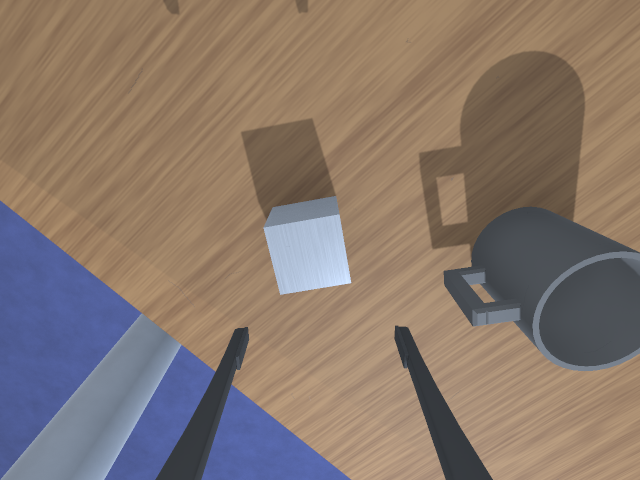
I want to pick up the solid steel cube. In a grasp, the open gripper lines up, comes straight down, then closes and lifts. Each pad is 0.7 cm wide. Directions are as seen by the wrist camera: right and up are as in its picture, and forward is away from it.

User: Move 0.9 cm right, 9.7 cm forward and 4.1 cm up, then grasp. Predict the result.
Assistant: A finger hits the solid steel cube on the way in.

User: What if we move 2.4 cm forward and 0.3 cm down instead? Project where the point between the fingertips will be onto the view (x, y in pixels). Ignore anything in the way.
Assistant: [321, 326]

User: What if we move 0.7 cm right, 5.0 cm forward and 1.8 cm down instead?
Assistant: [333, 342]
